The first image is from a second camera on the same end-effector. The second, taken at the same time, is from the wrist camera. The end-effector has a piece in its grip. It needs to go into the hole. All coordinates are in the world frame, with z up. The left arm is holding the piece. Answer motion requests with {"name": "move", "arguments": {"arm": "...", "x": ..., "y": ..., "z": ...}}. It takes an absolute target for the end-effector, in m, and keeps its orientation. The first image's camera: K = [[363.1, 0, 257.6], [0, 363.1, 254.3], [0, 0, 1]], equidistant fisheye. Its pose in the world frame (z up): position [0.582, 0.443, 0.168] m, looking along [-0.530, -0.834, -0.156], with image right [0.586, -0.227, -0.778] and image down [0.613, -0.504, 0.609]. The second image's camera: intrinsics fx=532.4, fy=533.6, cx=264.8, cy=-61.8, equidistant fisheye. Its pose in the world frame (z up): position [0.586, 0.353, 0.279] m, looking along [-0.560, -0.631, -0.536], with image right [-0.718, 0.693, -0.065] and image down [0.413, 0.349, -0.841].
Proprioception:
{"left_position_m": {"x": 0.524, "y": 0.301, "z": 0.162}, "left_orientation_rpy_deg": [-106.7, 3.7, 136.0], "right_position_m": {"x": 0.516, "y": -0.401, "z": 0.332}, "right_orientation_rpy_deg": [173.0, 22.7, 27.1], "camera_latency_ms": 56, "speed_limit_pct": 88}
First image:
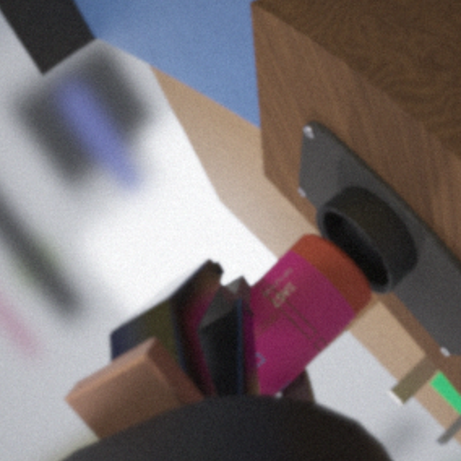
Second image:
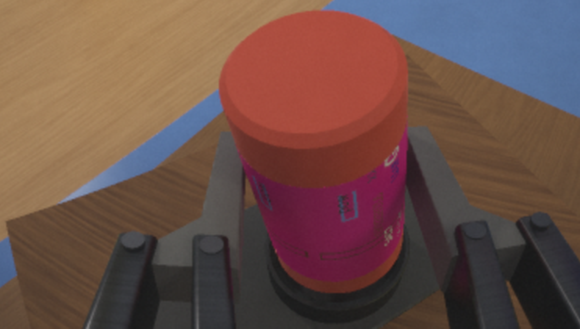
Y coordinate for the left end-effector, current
0.301
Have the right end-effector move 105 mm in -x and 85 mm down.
{"name": "move", "arguments": {"arm": "right", "x": 0.411, "y": -0.401, "z": 0.247}}
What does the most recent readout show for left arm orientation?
[-106.7, 3.7, 136.0]
